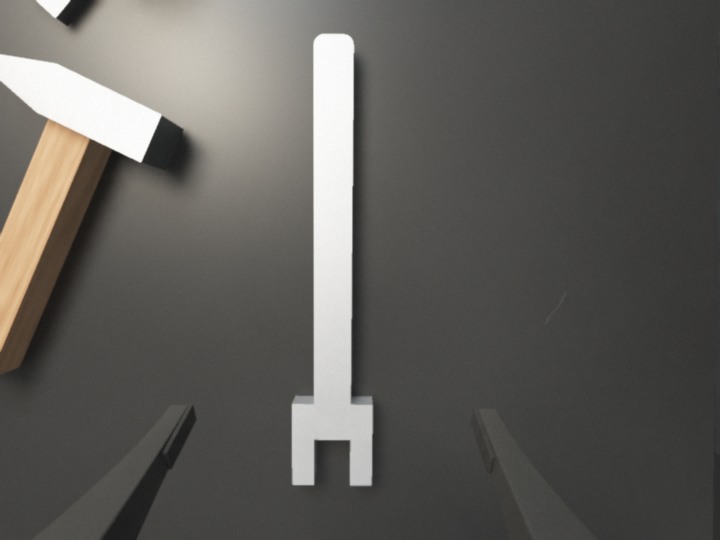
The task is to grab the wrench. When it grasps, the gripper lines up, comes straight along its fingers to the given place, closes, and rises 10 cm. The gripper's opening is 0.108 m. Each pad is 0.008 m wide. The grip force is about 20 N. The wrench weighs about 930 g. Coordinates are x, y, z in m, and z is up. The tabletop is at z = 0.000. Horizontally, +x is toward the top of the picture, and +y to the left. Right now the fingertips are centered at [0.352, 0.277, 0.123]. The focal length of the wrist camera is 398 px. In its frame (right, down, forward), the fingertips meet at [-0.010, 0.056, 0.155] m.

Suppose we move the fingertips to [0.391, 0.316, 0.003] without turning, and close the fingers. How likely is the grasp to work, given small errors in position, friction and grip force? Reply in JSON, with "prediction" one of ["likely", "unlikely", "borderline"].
{"prediction": "likely"}

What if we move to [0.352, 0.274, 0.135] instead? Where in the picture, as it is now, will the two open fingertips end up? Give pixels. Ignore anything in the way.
[188, 426] and [489, 430]

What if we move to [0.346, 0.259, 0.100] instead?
[254, 402] and [495, 405]

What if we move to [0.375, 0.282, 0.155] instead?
[132, 383] and [486, 388]

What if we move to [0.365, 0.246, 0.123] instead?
[272, 378] and [551, 382]
